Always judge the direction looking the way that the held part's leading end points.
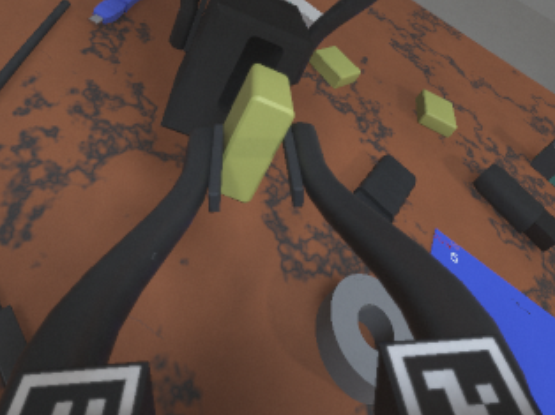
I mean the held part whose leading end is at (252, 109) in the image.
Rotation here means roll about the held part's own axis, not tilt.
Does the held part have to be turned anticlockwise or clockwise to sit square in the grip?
anticlockwise
